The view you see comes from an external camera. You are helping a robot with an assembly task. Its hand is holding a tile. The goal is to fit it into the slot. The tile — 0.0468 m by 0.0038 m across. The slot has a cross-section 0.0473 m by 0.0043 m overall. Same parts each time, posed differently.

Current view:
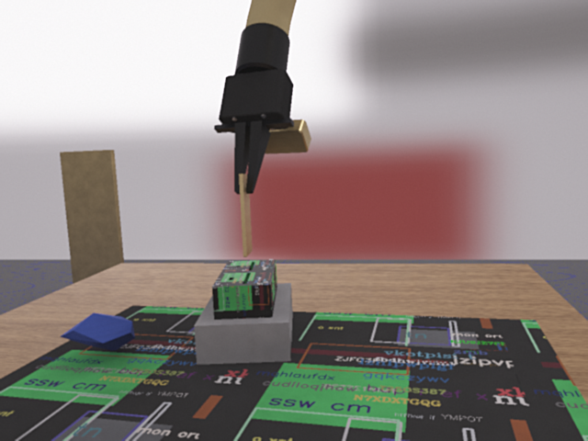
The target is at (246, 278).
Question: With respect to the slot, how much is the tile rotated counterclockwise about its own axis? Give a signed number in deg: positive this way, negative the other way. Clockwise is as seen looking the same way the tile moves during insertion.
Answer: -1
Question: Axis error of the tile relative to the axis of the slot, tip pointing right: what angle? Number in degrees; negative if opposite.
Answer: 0
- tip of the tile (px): (247, 254)
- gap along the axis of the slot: 27.7 mm

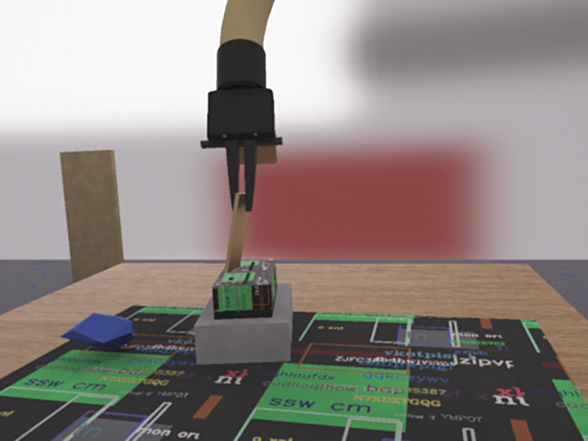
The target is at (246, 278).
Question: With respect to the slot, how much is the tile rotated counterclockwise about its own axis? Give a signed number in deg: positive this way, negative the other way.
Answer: -10
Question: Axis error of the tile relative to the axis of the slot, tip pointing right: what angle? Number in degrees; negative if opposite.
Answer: -12
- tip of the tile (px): (232, 269)
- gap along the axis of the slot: 8.8 mm

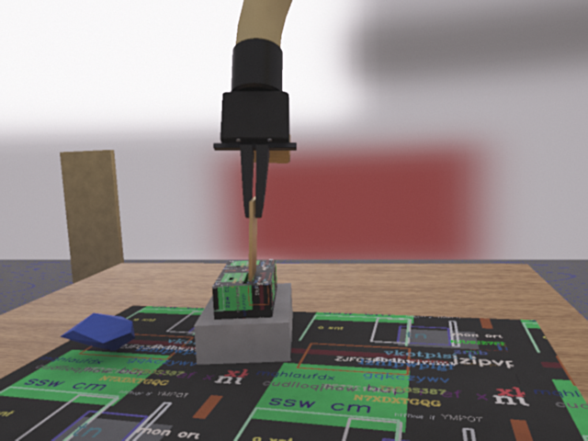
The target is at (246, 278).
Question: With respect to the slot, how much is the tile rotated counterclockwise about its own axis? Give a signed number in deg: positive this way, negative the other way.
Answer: -1
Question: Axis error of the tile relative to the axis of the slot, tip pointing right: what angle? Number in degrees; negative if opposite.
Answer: -4
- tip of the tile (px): (252, 275)
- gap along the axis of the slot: 0.6 mm

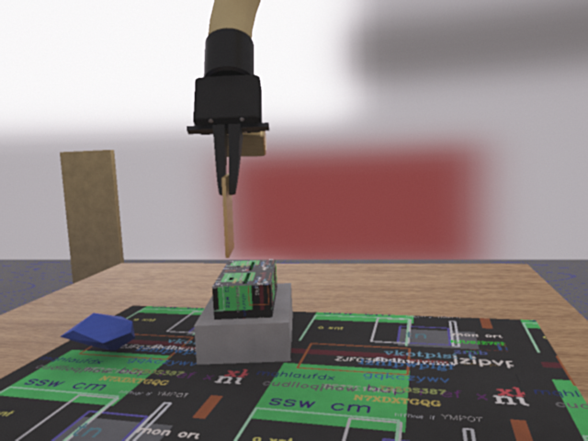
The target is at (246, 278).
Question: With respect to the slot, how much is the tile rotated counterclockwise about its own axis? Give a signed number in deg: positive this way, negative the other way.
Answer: 0
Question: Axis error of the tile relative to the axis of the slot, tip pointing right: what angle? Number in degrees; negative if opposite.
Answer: -1
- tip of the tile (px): (230, 252)
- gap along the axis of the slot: 27.0 mm

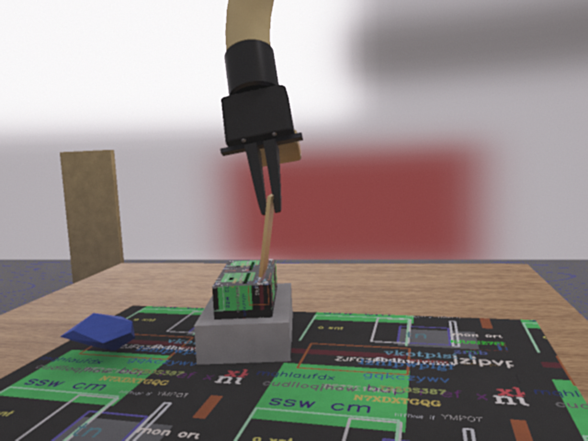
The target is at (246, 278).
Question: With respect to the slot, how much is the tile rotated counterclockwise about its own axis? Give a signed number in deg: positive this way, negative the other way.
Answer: -3
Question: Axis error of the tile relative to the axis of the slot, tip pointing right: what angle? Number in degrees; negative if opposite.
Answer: -9
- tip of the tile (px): (263, 272)
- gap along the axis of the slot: 5.8 mm

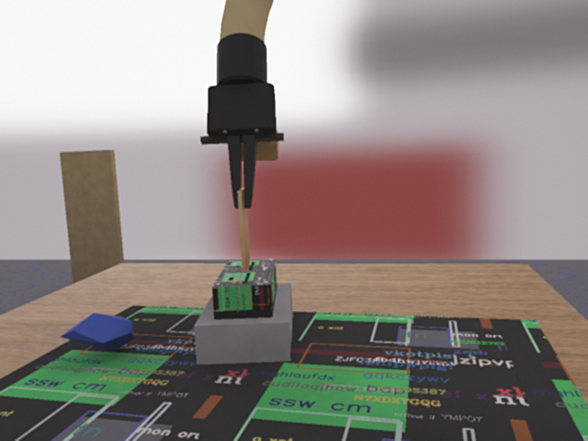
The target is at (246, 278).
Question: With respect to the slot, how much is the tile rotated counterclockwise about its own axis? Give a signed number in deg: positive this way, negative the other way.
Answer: 0
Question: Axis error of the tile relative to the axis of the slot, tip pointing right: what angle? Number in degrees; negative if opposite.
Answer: 0
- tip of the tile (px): (246, 267)
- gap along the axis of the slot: 12.0 mm
